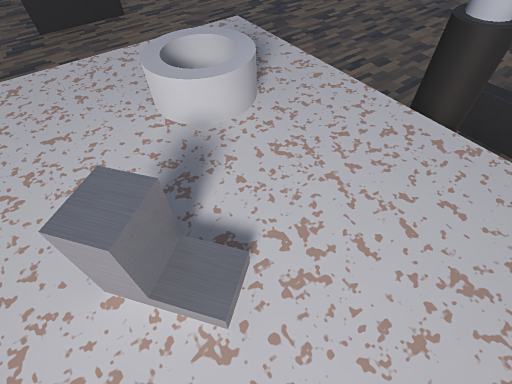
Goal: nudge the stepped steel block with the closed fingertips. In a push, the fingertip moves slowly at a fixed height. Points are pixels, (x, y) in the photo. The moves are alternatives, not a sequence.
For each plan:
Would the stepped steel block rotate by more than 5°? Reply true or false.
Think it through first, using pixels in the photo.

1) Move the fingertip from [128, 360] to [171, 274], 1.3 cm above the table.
Center of mass: [145, 249]
Looking along the push, its line passes 1.4 cm right of the center of mass.
Pushing on the right turns it counterclockwise.
Answer: true

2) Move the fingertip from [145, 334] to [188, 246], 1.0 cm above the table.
Center of mass: [145, 249]
Looking along the push, its line passes 1.5 cm right of the center of mass.
Pushing on the right turns it counterclockwise.
Answer: true

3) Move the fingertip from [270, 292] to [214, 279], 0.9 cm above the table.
Center of mass: [145, 249]
Looking along the push, its line passes 0.1 cm left of the center of mass.
That leaves almost no lever to turn it.
Answer: false
